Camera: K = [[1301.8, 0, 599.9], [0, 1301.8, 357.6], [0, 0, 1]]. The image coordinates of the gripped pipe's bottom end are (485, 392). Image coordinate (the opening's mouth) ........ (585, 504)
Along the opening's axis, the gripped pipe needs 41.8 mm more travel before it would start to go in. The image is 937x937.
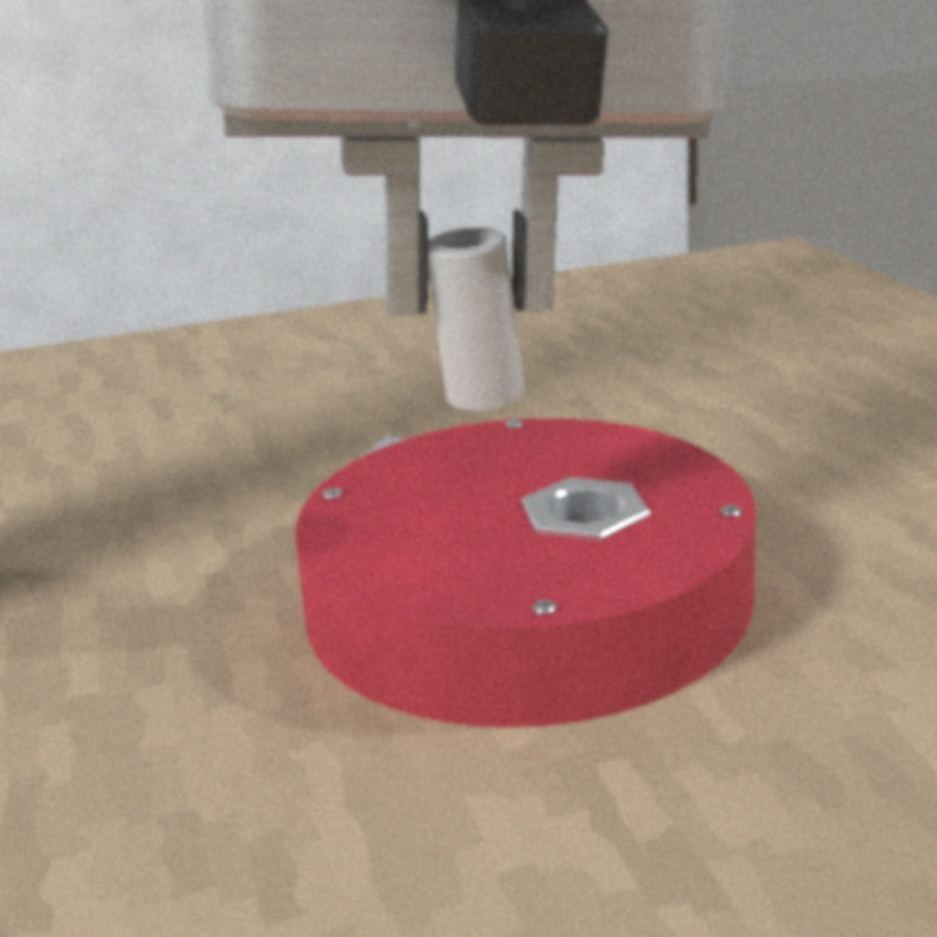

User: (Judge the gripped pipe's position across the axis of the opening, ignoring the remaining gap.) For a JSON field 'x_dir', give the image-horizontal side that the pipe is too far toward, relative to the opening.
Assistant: left
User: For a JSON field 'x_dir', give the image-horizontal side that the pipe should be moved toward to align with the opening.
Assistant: right
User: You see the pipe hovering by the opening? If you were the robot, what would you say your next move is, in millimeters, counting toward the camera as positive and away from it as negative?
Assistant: -10 mm
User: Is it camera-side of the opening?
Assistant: Yes.
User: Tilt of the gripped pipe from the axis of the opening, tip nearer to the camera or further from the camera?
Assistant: Further
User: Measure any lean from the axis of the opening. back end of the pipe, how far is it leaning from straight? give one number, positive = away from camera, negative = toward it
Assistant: -5°
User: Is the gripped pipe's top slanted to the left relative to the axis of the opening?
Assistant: Yes
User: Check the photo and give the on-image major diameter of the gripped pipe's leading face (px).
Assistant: 78 px
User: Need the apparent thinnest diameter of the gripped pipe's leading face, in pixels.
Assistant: 34 px
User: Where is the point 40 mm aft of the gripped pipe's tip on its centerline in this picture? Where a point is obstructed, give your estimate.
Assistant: (467, 260)
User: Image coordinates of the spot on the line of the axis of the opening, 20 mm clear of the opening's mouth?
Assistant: (583, 443)
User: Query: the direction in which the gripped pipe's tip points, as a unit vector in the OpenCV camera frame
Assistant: [0.08, 0.90, 0.43]
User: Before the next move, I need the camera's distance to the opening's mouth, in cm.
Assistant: 39.6 cm
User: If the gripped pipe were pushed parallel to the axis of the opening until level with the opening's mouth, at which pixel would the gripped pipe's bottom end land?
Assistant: (493, 524)
